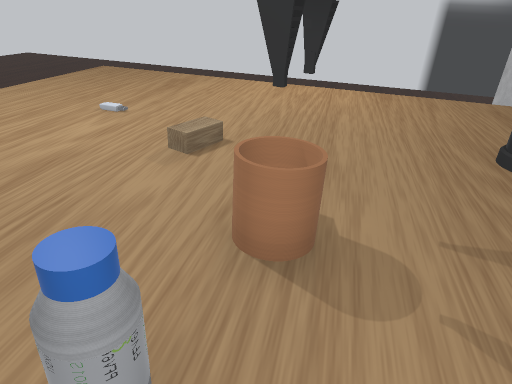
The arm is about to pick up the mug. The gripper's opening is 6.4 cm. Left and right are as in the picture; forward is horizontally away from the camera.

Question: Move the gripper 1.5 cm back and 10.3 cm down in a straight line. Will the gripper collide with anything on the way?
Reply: Yes.
